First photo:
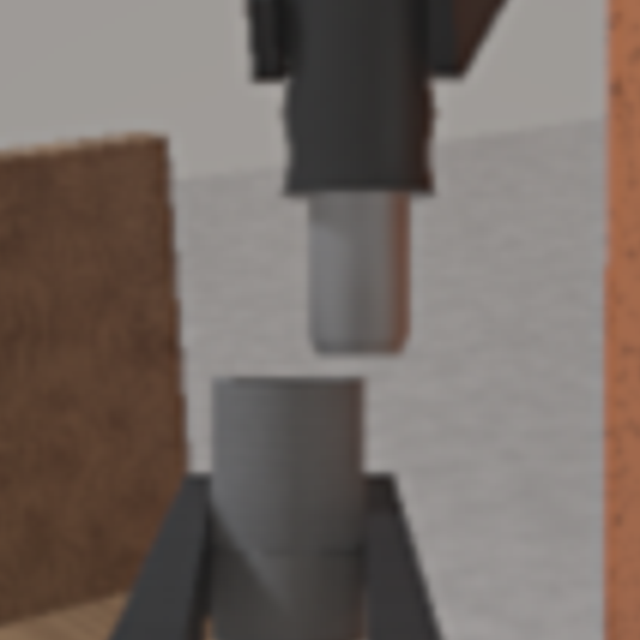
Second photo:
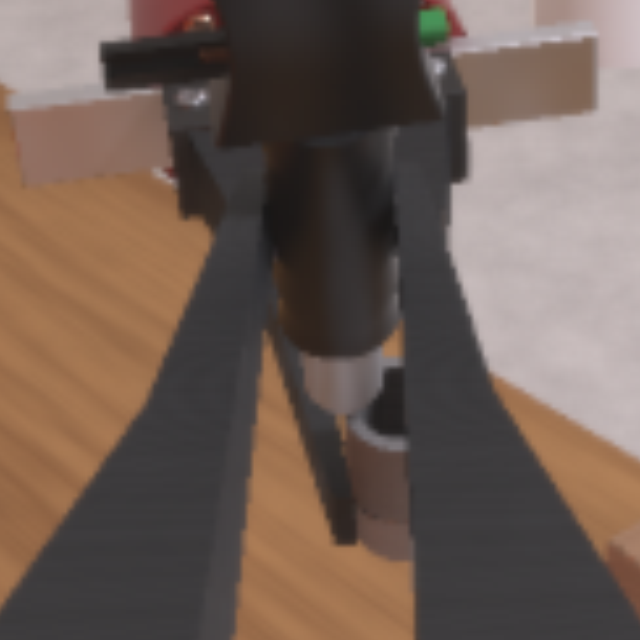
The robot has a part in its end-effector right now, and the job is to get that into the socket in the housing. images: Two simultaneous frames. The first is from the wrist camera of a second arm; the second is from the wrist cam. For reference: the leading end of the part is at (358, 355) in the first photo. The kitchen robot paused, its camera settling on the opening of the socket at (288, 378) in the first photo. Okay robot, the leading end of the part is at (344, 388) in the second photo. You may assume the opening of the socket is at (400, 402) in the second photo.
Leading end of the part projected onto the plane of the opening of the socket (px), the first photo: (358, 378)

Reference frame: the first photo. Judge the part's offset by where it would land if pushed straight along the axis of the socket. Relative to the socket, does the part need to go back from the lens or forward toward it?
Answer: Back from the lens, 1.6 mm.

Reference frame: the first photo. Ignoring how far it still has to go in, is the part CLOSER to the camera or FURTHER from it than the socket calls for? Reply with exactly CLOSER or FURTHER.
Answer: CLOSER
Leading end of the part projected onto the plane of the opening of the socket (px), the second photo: (345, 399)
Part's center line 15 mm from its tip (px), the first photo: (359, 184)
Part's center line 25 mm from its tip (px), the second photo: (334, 244)
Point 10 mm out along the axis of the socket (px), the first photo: (288, 265)

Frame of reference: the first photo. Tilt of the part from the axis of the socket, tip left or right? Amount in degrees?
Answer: 0°
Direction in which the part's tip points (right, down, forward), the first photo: [0.00, 1.00, 0.08]
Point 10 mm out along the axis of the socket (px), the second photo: (398, 348)
